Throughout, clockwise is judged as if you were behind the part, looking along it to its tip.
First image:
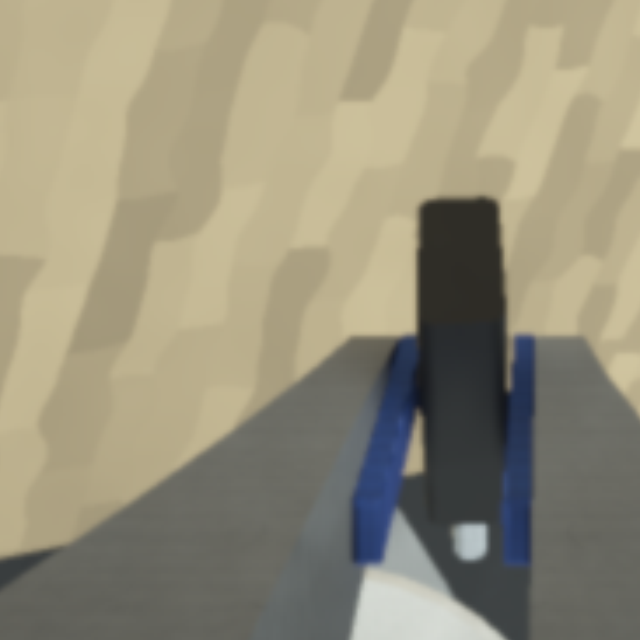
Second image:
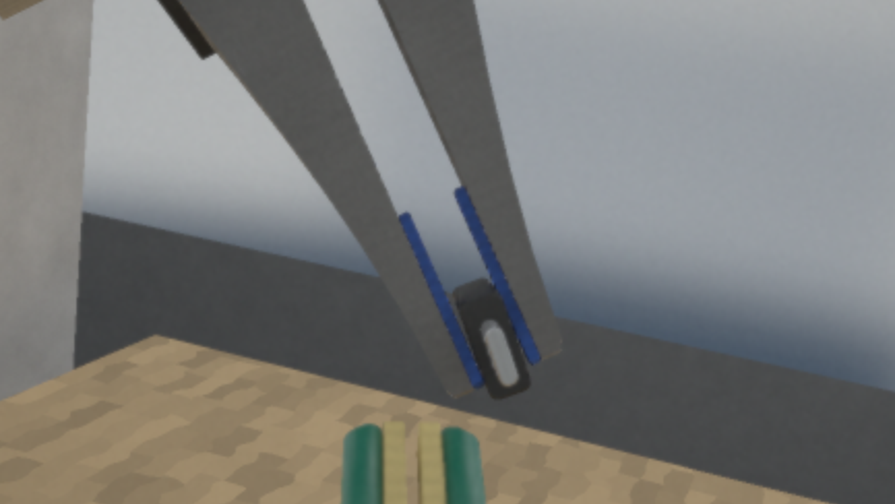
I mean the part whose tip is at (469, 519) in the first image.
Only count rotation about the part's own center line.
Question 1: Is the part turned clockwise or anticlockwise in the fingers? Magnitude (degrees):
anticlockwise, 4°
